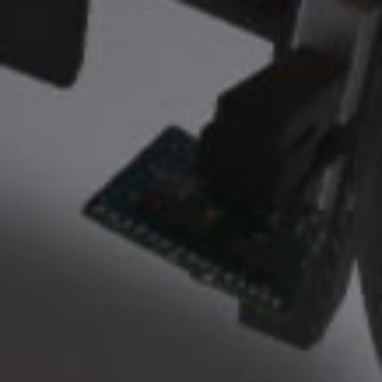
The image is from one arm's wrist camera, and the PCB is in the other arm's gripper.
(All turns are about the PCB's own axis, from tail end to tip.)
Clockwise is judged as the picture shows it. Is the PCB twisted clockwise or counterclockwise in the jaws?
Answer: Clockwise
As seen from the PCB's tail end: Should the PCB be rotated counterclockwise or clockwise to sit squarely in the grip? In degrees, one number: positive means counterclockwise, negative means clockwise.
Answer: -7
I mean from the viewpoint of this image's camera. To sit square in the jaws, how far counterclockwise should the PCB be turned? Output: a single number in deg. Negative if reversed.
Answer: +7
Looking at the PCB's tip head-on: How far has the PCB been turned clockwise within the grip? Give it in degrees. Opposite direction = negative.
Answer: +7
